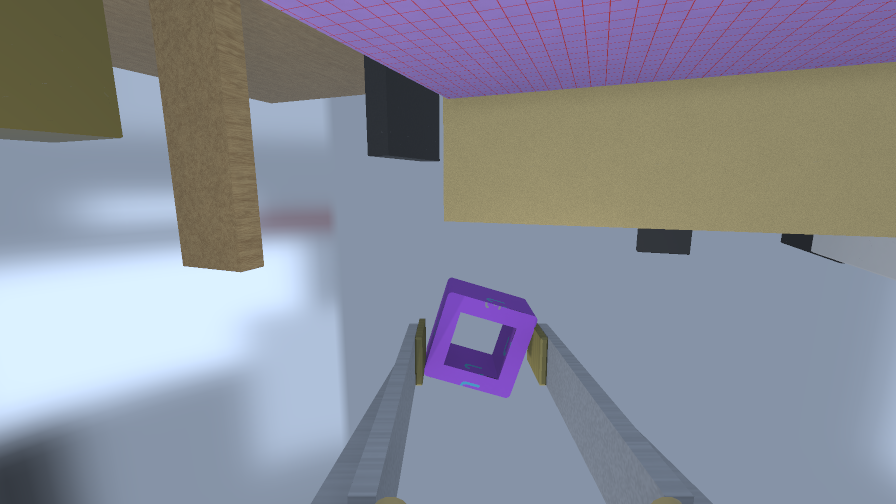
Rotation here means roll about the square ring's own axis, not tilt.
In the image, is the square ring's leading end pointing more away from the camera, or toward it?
Away

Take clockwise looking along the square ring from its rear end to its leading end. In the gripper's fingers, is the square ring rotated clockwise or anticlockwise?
Clockwise
